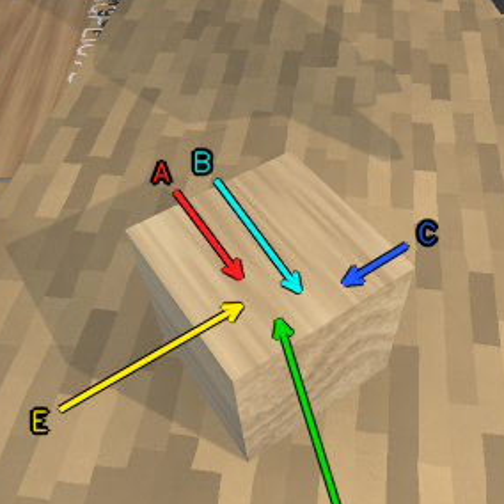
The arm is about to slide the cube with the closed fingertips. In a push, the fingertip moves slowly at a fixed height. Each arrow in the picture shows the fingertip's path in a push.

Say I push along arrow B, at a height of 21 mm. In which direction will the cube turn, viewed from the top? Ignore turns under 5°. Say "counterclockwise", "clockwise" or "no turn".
clockwise

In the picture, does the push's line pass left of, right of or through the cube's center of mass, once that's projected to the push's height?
Right of it

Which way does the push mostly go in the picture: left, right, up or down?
down
